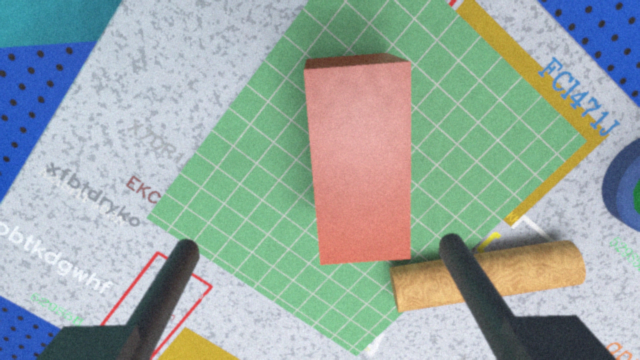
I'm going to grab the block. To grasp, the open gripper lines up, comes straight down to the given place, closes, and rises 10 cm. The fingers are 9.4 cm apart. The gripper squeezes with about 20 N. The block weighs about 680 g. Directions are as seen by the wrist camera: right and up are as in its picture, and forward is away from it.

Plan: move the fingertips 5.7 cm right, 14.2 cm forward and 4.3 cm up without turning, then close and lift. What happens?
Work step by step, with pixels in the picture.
Open fingertips: (333, 159) and (461, 156)
Their height above the table: 5.1 cm
Way in: a finger hits the block at (326, 167).
Answer: A finger hits the block on the way in.
